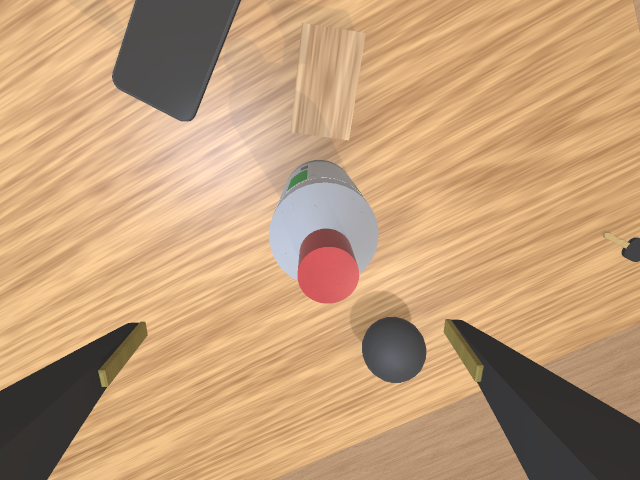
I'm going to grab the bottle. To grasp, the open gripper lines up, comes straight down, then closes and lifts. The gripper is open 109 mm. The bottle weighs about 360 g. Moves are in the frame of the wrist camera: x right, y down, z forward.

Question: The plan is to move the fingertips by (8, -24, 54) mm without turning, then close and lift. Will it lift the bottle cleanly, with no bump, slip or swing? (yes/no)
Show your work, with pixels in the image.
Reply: Open fingertips: (213, 256) and (422, 255)
Their height above the table: 163 mm
Way in: clear.
The fingers overlap it by 26 mm from their tips.
Width at the pads: 28 mm
Once gripped, the pads press on it head-on.
Weight: about 360 g
Center of mass: (321, 214), 3 mm horizontally from the middle of where it's gripped
The pads can hold that.
Answer: yes

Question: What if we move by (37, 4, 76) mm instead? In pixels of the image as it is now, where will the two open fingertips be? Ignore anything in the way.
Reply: (275, 302) and (461, 300)

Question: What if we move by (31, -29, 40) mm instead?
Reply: (253, 246) and (480, 245)

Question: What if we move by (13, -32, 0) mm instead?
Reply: (183, 239) and (479, 238)

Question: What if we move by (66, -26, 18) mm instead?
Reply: (327, 255) and (584, 254)
